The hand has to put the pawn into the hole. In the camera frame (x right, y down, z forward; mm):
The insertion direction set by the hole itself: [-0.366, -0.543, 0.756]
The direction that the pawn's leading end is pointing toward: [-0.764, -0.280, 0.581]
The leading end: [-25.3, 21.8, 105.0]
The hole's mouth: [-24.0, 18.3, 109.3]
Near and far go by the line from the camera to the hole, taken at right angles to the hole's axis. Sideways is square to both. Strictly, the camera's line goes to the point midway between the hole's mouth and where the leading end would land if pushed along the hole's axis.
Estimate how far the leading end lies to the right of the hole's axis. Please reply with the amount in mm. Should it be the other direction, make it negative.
-3.3
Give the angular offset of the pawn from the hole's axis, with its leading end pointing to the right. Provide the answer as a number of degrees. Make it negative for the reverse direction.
-29
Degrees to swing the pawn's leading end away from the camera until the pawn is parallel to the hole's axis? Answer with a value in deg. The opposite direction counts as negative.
-6
